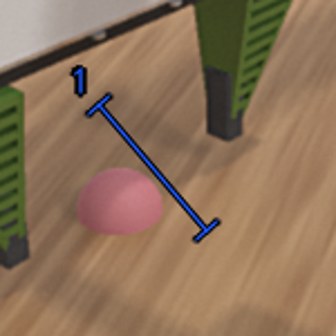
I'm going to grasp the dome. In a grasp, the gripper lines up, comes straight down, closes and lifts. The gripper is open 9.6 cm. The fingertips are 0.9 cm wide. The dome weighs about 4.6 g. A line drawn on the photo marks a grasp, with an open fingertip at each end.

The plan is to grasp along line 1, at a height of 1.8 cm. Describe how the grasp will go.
The fingers miss it, and close on air.
